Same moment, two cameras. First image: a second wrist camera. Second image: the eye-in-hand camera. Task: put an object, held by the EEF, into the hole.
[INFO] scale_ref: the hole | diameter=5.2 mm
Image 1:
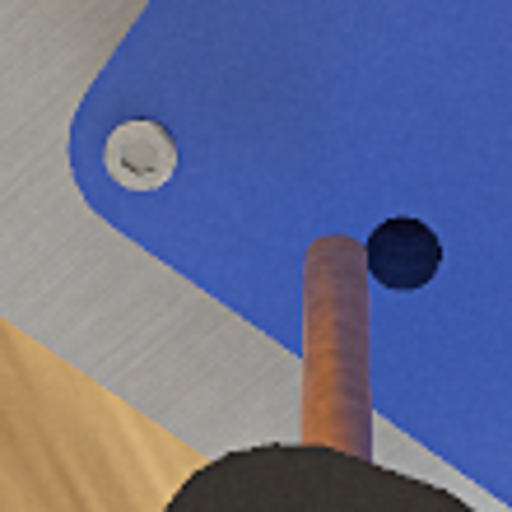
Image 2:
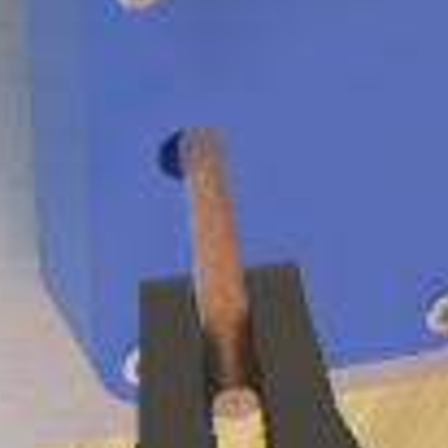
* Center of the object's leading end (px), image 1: (335, 258)
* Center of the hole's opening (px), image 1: (403, 254)
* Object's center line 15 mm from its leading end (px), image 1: (336, 408)
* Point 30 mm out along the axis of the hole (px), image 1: (392, 392)
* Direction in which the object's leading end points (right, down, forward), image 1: [0.00, -0.71, 0.70]
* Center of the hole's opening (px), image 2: (181, 155)
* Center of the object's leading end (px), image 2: (199, 143)
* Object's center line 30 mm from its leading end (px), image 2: (228, 353)
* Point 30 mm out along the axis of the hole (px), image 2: (296, 273)
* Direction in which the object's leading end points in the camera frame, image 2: [-0.14, -0.67, 0.73]
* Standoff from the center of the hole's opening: 0.82 cm
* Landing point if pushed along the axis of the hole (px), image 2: (172, 116)
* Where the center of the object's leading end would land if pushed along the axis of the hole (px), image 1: (342, 228)
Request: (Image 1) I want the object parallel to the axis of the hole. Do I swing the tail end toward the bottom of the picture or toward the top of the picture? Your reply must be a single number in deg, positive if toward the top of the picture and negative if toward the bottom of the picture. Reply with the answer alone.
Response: 20
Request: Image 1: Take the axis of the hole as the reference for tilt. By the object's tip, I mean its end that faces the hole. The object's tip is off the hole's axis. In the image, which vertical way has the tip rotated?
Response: Up
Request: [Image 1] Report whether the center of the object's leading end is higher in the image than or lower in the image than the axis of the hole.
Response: Higher
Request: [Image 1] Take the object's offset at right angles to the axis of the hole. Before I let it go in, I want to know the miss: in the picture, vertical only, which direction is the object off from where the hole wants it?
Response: Up
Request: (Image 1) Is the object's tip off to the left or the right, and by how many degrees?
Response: The left, 3°
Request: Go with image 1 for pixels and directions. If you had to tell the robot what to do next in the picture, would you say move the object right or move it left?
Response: I'd say move it right.
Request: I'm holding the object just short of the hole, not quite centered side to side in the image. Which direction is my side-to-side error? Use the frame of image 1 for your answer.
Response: Leftward.
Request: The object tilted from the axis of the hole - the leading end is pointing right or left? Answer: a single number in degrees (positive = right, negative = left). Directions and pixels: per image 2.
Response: 15
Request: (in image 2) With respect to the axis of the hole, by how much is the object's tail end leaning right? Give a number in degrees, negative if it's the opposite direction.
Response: -15
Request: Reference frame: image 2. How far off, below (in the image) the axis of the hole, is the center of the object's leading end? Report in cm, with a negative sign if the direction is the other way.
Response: -0.44
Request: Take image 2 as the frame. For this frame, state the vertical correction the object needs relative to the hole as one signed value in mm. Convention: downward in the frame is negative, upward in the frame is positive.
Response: -4.4 mm
